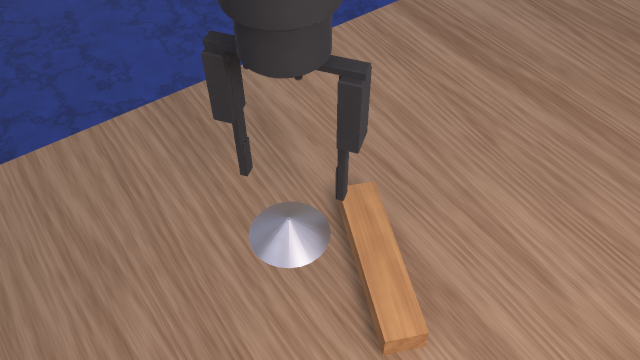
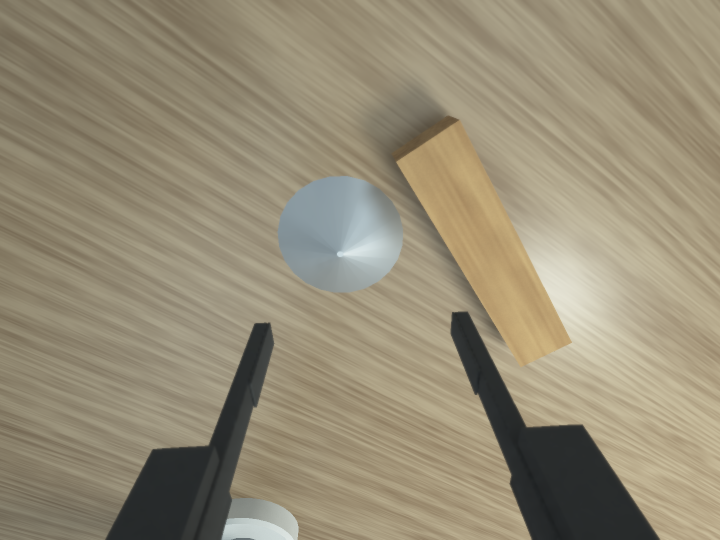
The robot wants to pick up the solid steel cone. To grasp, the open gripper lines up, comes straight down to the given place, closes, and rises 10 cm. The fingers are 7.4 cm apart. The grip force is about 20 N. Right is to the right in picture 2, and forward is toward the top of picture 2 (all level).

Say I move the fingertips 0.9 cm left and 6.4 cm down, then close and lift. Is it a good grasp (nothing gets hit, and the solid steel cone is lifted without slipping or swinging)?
No

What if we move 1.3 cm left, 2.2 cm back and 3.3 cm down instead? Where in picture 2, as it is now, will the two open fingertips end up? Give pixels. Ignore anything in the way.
(263, 329) and (406, 321)

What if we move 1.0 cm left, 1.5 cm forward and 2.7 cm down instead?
(258, 271) and (419, 262)

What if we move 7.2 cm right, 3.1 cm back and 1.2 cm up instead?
(443, 406) and (616, 396)

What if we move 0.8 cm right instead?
(292, 332) and (470, 322)
